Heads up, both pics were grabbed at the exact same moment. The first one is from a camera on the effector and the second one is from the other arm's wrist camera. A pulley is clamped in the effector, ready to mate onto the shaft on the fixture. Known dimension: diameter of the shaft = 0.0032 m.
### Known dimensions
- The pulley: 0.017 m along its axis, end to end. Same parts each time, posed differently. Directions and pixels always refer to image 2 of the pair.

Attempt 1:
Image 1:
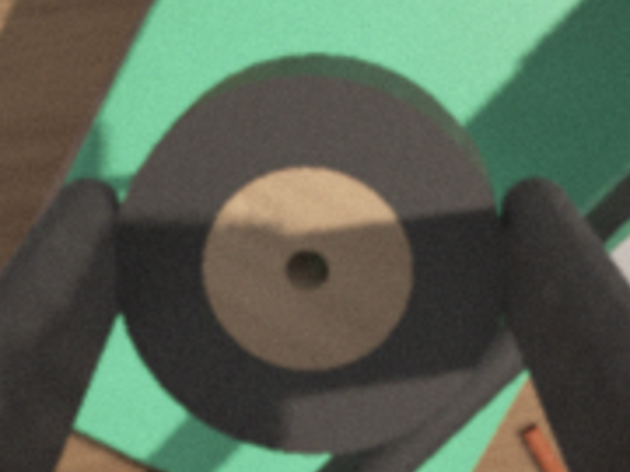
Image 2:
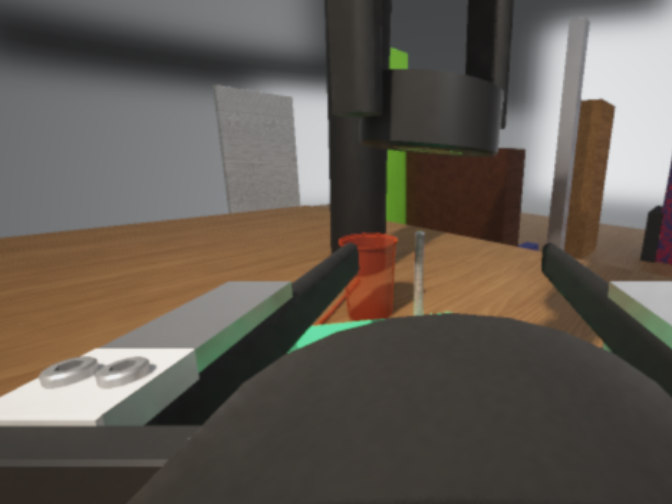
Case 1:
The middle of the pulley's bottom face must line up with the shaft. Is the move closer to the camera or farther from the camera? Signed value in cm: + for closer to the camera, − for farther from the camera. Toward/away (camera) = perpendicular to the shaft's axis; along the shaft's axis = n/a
-1.0
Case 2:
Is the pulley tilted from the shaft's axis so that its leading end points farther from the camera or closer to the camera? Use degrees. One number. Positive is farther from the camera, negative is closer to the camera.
-2.6
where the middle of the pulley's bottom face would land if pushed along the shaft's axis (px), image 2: [428, 239]
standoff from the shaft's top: 2.6 cm

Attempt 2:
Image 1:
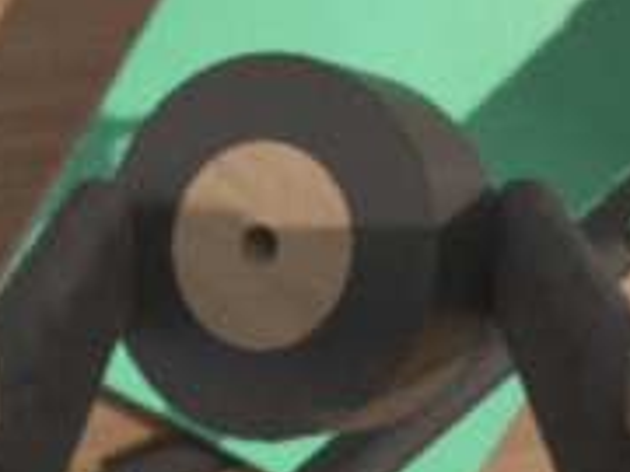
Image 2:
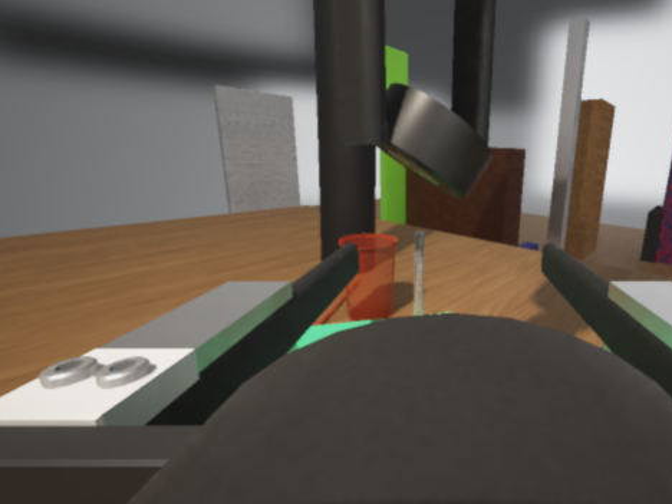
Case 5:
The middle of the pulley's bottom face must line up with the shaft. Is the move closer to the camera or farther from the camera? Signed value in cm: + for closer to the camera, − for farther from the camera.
0.2
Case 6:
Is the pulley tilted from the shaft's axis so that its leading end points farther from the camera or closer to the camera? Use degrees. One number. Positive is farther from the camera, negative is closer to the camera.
-8.8
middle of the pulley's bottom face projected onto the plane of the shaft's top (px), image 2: [413, 230]
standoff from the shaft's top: 2.1 cm

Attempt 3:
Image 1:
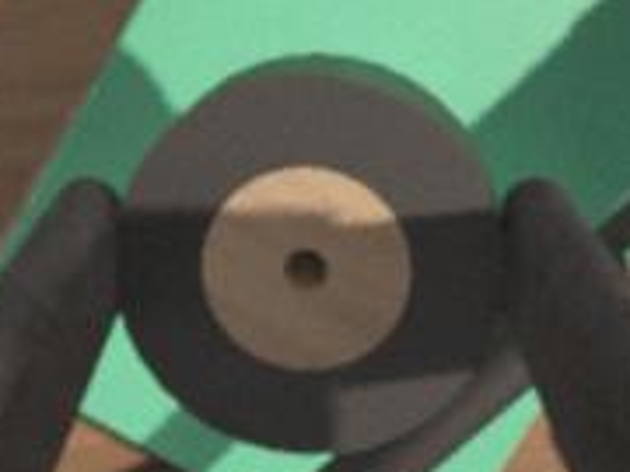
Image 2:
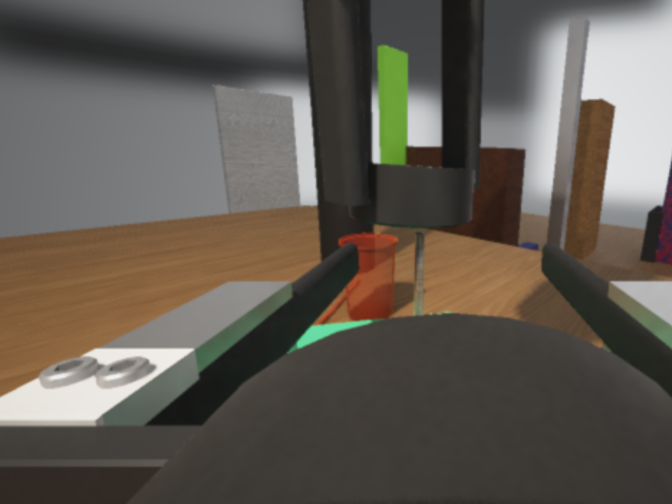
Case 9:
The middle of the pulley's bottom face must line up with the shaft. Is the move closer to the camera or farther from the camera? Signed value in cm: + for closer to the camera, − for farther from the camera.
-0.1
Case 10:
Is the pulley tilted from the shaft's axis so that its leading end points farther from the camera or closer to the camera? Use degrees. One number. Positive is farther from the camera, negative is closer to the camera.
-2.0
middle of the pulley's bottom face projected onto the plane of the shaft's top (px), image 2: [411, 232]
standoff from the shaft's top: 0.5 cm
